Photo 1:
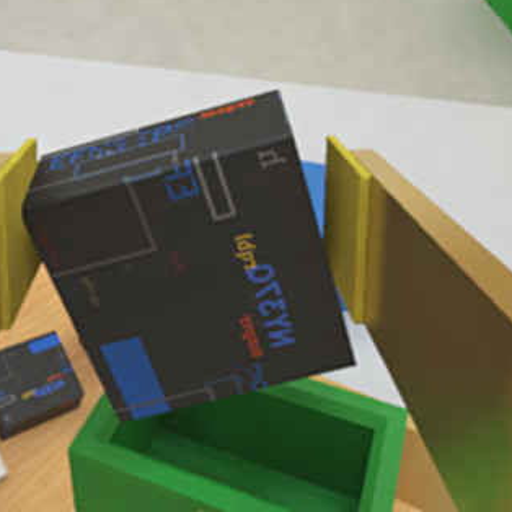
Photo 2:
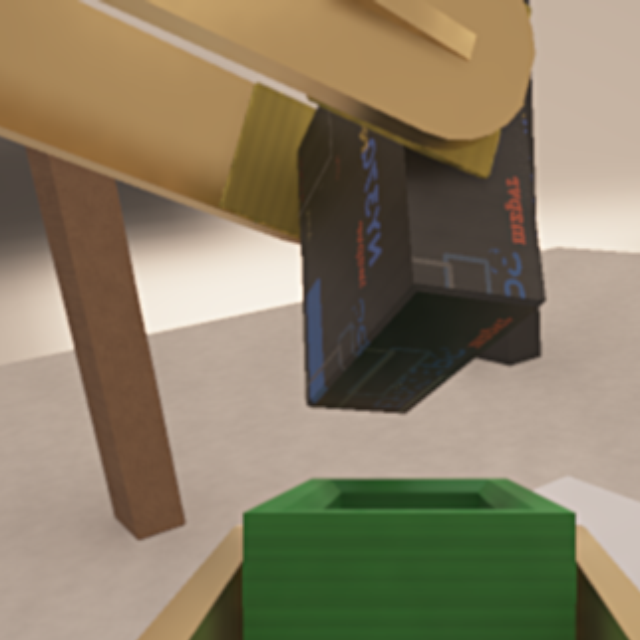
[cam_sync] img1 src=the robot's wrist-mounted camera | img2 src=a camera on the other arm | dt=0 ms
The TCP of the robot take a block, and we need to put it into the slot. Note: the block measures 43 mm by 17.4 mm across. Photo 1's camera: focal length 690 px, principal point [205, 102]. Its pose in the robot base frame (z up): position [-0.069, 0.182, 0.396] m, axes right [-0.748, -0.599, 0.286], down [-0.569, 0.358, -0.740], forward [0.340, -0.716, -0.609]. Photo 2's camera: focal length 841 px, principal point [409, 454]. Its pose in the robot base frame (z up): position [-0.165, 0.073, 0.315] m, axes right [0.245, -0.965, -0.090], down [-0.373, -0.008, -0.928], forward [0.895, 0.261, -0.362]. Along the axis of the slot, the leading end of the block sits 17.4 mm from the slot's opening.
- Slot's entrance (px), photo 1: [243, 428]
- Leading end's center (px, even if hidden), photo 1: [234, 360]
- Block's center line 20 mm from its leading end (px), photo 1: [203, 277]
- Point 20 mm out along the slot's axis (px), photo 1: [247, 354]
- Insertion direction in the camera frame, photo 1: [-0.01, 0.89, 0.45]
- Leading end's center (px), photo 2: [410, 364]
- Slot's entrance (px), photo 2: [409, 491]
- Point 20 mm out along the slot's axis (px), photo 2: [409, 343]
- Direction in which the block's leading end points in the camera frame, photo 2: [0.06, 0.96, -0.26]
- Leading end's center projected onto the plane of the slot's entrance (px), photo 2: [410, 489]
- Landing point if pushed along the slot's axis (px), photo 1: [231, 423]
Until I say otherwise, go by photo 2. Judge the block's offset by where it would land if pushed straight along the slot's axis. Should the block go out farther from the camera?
No
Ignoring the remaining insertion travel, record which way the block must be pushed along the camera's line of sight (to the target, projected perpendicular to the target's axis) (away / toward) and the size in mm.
Toward, 2 mm
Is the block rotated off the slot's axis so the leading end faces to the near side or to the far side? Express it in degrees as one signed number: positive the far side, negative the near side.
-17
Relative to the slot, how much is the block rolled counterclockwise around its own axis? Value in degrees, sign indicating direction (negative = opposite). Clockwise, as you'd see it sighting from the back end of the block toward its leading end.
24
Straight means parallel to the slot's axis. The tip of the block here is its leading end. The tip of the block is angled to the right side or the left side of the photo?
It is angled to the right side.
